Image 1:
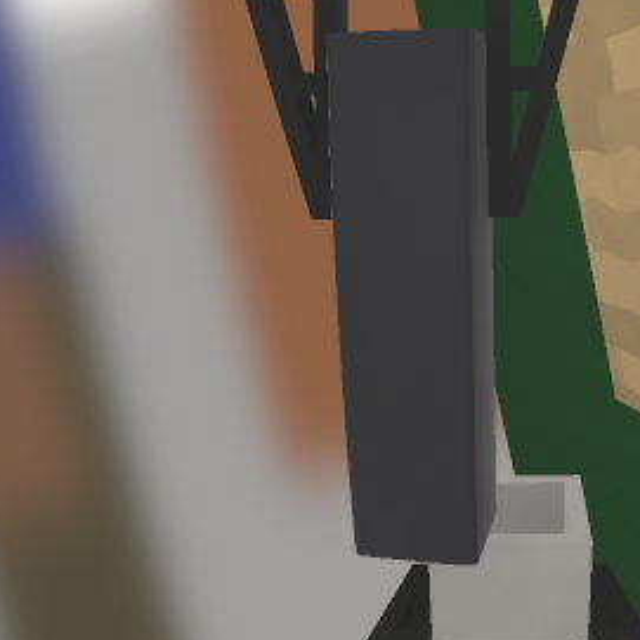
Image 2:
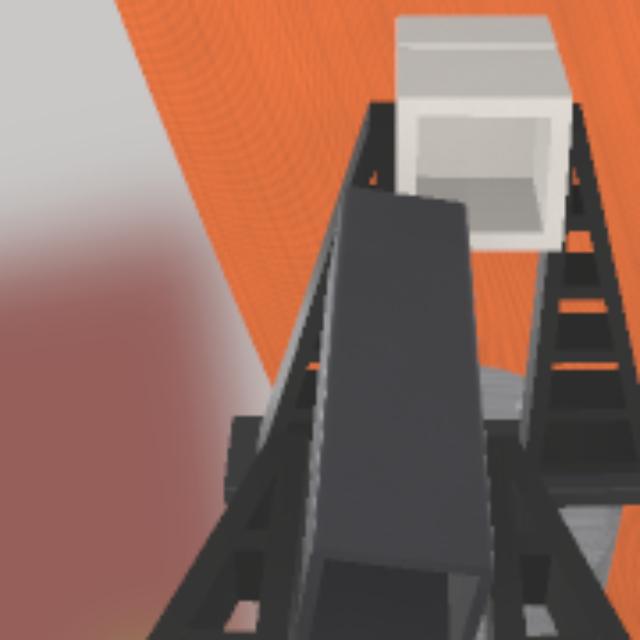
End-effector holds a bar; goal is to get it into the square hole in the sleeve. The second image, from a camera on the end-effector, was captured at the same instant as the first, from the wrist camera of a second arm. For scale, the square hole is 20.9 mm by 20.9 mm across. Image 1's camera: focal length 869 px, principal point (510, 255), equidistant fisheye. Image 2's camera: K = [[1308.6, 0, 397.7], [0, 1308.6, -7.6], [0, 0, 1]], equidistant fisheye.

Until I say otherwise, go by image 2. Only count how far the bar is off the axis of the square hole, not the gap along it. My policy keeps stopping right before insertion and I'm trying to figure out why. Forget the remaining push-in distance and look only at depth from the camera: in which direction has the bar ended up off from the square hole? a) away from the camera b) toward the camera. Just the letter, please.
a

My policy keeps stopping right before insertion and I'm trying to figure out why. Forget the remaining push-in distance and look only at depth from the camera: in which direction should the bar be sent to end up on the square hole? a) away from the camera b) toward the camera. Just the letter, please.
b

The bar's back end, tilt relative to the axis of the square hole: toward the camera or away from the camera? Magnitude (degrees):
Away, 1°

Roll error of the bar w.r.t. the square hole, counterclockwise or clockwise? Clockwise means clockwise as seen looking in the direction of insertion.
Clockwise

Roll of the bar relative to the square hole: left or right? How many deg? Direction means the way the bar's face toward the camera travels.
Right, 9°

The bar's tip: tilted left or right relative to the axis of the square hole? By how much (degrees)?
Right, 1°

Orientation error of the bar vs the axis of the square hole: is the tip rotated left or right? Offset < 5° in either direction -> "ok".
ok

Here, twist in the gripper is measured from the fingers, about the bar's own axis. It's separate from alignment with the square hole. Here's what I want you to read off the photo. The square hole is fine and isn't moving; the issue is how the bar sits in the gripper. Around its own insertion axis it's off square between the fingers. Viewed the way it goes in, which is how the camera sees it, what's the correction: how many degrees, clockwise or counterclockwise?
9 degrees counterclockwise

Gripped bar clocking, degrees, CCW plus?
-9°
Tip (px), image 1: (428, 530)
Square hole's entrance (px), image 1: (510, 506)
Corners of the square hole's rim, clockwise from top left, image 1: (455, 482), (564, 482), (572, 533), (448, 533)
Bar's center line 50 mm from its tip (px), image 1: (416, 233)
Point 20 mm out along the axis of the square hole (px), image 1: (510, 402)
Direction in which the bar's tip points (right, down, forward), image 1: [0.01, 0.98, 0.20]
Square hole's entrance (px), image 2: (482, 176)
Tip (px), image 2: (396, 247)
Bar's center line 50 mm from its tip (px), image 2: (393, 449)
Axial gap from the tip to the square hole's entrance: 1 mm
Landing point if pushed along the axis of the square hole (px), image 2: (396, 242)
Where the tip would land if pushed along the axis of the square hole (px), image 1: (429, 538)
